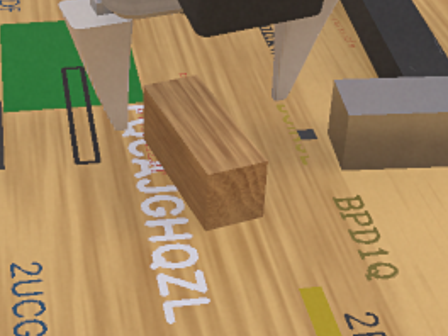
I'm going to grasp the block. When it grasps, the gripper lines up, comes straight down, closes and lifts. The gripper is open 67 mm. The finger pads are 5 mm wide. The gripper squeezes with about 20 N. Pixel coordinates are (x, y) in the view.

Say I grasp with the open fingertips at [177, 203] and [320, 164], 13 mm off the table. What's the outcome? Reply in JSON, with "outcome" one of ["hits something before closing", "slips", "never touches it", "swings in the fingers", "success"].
{"outcome": "success"}
